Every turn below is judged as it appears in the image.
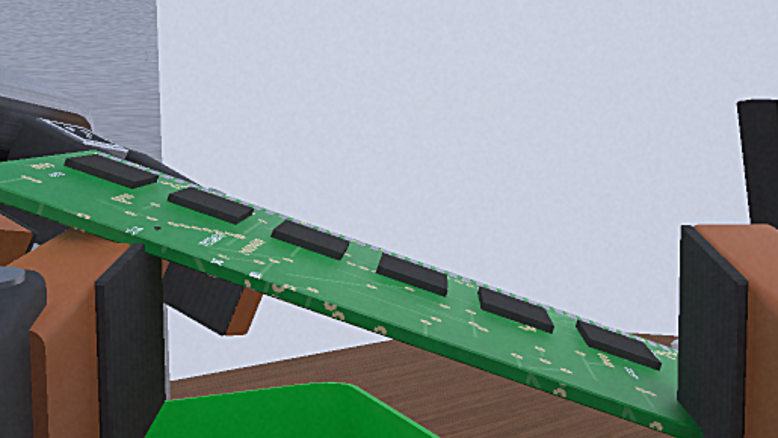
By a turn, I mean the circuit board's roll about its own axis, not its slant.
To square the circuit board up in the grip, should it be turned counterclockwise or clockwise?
Counterclockwise
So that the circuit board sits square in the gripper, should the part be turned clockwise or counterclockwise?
Counterclockwise
